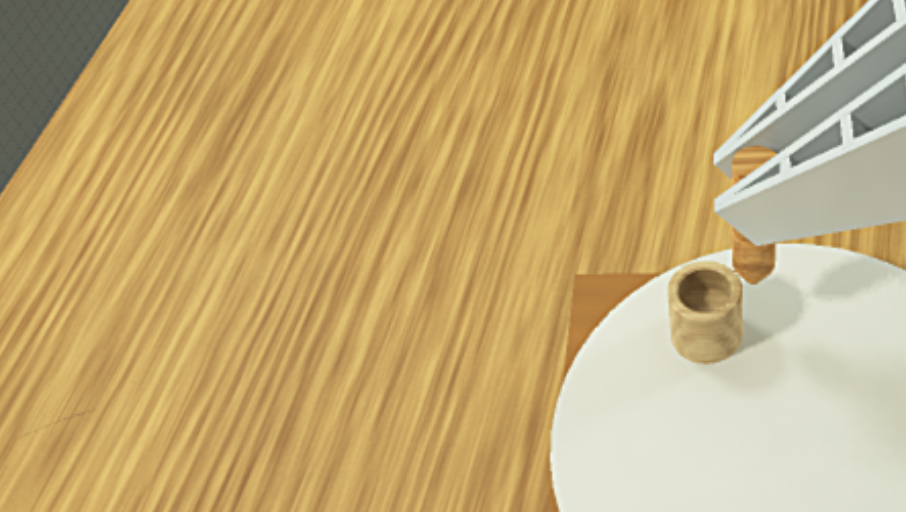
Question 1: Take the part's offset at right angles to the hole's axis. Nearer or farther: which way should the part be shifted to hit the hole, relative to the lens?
Nearer

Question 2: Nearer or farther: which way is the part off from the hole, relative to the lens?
Farther

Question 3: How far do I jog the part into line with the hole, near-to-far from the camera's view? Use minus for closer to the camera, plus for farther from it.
-2.2 mm

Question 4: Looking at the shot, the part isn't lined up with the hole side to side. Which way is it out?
Right
